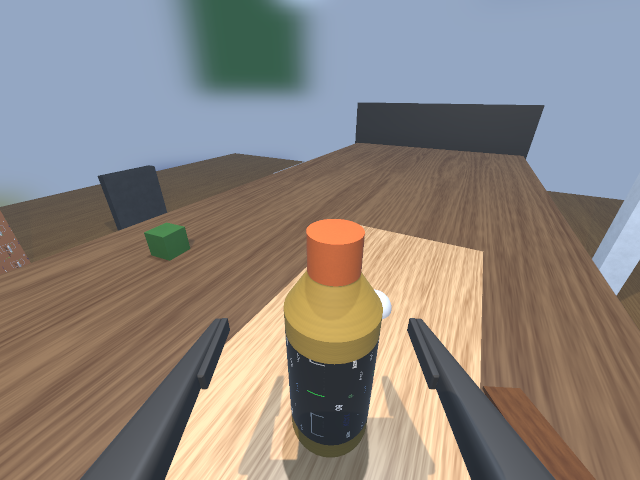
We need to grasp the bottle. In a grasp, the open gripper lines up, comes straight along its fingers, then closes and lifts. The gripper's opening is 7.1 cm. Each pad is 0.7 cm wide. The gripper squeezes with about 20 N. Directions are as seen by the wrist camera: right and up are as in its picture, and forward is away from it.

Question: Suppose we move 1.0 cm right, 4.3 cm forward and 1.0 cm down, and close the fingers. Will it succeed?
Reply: Yes

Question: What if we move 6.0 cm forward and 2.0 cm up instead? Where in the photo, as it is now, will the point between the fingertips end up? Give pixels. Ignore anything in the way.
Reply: [319, 262]

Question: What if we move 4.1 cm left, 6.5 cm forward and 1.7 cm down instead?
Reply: [255, 319]

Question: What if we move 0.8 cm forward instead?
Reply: [318, 317]

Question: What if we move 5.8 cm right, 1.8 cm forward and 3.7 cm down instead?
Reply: [442, 392]

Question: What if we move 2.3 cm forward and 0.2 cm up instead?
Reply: [318, 304]

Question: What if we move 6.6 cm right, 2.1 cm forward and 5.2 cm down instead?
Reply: [458, 419]

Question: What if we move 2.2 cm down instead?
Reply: [318, 378]
